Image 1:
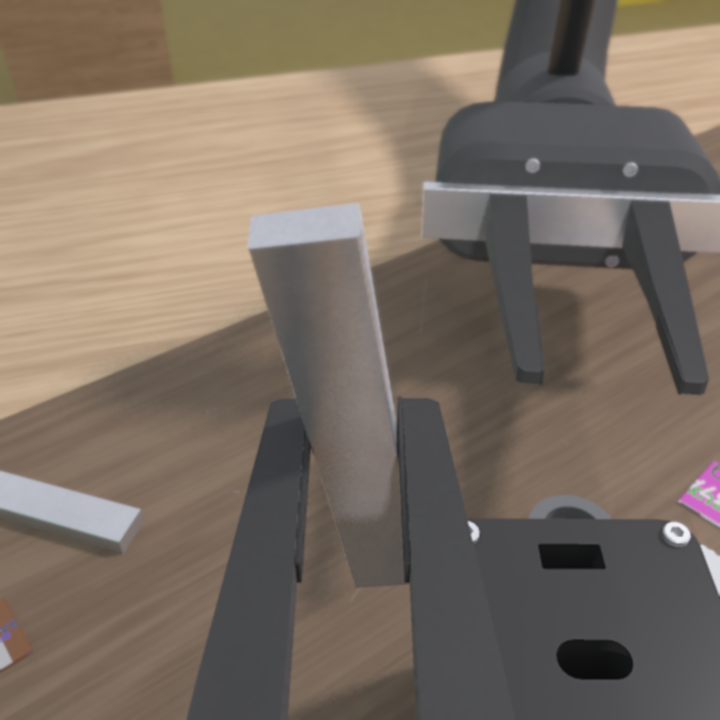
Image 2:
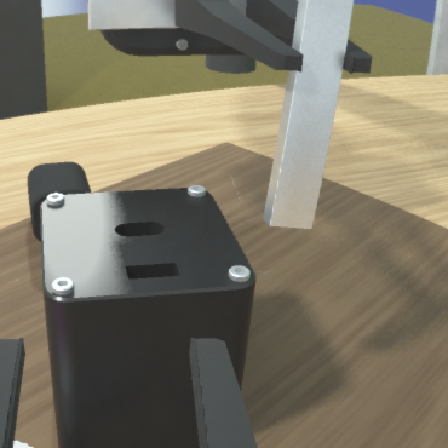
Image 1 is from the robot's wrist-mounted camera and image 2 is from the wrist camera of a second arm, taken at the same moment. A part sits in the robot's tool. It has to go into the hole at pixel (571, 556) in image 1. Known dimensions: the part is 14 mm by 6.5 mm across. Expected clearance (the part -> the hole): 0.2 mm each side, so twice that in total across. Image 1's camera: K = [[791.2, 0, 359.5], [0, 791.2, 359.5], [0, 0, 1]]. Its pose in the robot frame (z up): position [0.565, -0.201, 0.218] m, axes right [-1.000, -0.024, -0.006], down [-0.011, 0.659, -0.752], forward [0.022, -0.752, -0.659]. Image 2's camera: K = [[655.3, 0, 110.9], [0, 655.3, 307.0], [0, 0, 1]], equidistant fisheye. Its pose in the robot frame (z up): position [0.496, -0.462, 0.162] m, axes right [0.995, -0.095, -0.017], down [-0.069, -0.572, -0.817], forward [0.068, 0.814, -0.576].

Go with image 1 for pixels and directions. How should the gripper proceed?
Swing the part's upper end 5 degrees to the right and 9 degrees further from the camera, pivoting on its leading end. Move the part 38.8 mm to the right and 19.1 mm further from the camera. Then slide it straight in.
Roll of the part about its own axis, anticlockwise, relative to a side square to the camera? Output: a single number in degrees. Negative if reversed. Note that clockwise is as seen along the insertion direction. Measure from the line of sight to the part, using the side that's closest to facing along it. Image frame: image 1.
-11
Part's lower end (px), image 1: (387, 571)
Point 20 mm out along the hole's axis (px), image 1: (587, 500)
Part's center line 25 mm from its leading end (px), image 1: (372, 511)
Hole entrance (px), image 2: (152, 270)
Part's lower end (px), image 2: (287, 223)
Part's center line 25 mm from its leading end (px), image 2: (303, 142)
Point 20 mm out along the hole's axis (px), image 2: (153, 206)
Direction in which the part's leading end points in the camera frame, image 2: [-0.10, 0.89, 0.45]
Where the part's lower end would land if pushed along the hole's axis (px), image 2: (284, 245)
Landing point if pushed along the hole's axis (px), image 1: (386, 591)
